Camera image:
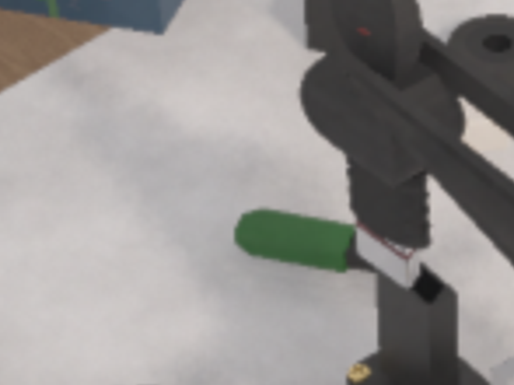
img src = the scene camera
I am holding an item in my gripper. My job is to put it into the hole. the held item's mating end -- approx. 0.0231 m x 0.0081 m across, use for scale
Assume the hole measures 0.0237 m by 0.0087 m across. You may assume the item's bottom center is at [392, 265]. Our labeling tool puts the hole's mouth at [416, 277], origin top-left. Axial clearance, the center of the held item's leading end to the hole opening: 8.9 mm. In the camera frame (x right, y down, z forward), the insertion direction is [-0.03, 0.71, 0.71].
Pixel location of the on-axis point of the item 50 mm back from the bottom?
[383, 126]
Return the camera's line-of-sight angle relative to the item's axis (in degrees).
50°
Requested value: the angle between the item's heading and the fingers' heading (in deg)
92°
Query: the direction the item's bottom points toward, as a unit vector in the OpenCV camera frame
[0.00, 0.73, 0.69]
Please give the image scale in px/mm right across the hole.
3.4
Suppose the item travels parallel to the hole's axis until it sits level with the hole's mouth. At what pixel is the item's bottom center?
[393, 288]
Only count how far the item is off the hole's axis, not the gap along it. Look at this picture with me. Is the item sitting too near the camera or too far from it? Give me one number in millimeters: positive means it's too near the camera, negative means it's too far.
+4 mm
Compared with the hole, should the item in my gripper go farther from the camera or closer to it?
It should go farther from the camera.
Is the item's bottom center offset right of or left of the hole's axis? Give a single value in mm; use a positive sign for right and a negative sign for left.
-7
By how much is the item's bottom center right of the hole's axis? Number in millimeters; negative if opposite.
-7
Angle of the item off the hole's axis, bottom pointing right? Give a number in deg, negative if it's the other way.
1
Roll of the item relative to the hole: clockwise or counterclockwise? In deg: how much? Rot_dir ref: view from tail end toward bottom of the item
Counterclockwise, 4°
